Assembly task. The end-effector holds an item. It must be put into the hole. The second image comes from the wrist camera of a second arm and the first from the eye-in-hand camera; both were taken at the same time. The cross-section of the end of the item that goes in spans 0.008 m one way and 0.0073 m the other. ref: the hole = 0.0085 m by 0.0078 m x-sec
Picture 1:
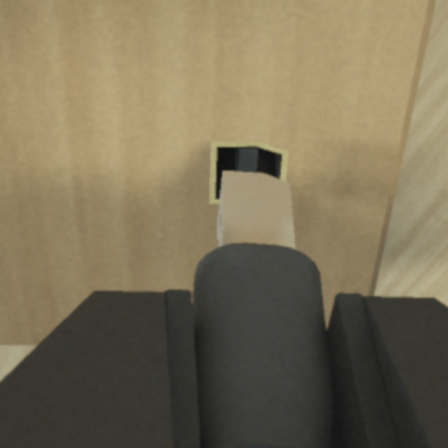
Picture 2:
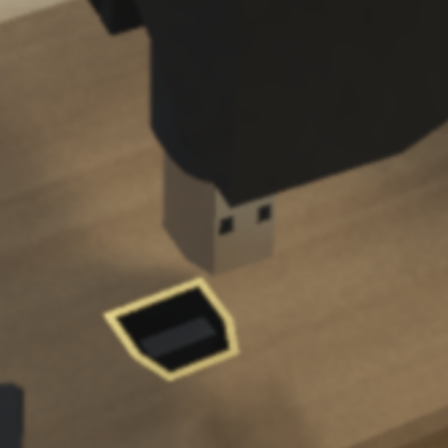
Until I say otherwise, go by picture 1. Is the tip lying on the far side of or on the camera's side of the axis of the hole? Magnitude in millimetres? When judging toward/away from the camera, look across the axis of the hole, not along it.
Camera's side, 4.2 mm
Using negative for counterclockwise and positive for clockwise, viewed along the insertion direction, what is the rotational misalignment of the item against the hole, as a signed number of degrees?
+3°
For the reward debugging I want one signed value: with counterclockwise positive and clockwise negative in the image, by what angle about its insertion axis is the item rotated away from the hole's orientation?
-3°
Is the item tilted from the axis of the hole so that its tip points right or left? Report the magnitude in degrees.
Right, 3°
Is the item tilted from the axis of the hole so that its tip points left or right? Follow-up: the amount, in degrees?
Right, 3°
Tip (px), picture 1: (253, 198)
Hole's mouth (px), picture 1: (248, 173)
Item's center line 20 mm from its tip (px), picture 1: (257, 346)
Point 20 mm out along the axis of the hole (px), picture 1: (262, 301)
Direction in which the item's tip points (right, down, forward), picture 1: [0.09, -0.63, 0.77]
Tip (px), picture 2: (223, 241)
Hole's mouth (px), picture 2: (178, 331)
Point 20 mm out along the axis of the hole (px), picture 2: (187, 167)
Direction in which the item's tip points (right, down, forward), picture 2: [0.04, 0.79, 0.61]
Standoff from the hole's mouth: 9.0 mm
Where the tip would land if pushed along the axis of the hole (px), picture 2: (218, 312)
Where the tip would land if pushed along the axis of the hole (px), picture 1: (247, 146)
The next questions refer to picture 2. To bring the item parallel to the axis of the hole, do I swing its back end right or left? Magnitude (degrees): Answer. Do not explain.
Right, 2°
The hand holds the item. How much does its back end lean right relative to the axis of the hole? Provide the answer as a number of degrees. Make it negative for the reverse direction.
-2
